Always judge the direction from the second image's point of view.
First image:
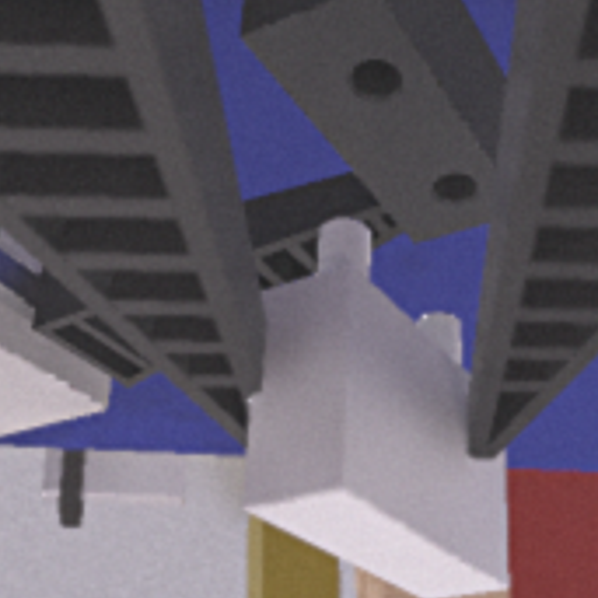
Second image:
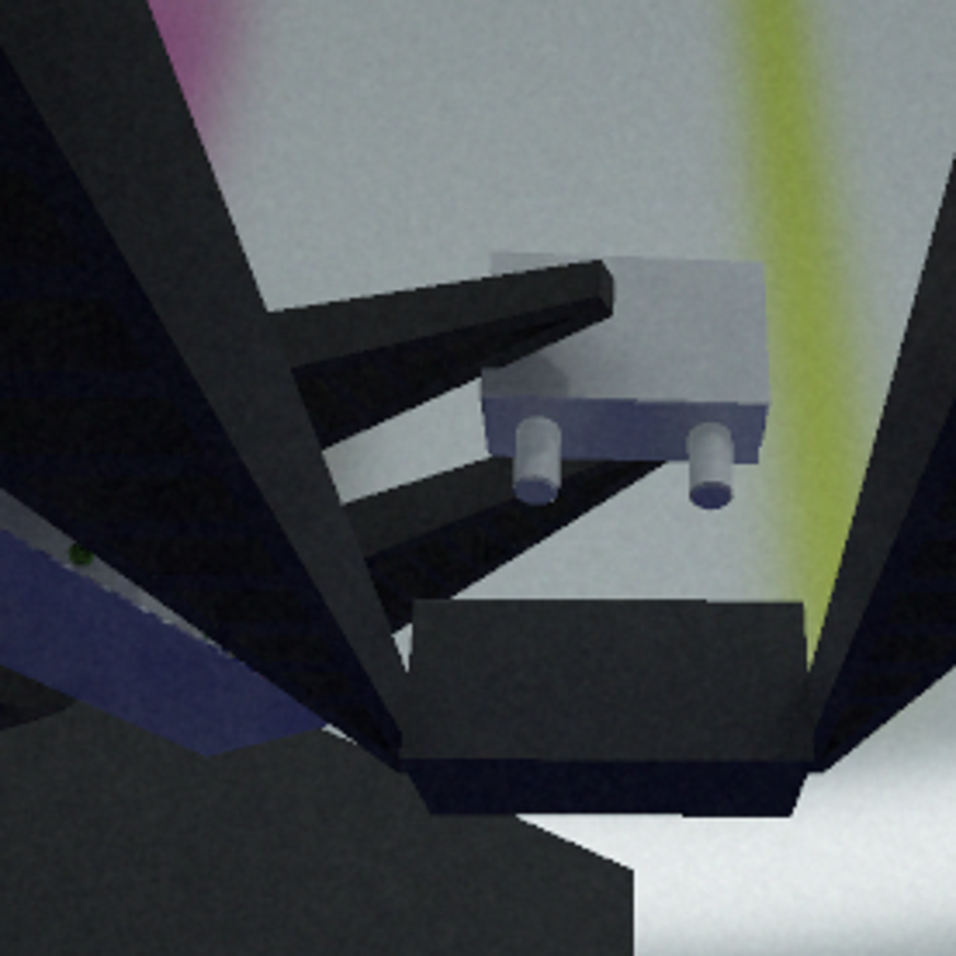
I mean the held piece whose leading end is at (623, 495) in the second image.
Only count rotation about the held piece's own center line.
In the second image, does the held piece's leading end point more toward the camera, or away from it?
toward
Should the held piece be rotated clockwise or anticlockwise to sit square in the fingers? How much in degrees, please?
30° anticlockwise
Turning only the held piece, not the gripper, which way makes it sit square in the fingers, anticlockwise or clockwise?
anticlockwise
